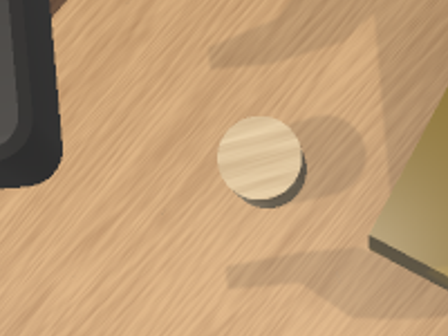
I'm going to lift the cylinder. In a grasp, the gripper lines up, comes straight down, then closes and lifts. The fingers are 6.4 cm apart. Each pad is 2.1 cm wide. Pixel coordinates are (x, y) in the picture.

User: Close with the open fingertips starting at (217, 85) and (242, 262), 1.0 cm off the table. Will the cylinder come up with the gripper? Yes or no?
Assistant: Yes
